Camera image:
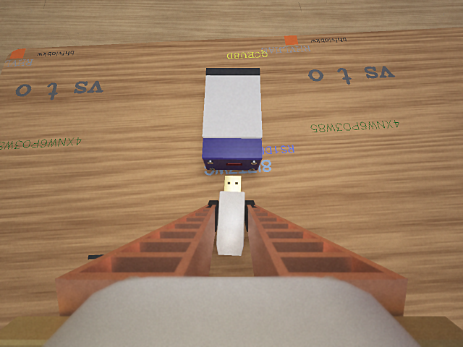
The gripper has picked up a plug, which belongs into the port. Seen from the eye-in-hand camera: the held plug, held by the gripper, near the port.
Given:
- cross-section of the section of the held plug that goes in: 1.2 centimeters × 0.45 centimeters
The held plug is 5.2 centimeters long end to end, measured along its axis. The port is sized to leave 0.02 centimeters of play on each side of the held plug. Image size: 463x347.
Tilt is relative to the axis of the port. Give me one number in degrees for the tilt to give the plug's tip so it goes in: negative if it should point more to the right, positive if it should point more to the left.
+2°

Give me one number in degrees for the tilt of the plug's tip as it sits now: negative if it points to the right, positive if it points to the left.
-2°

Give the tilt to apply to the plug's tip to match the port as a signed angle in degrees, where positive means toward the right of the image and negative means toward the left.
-2°
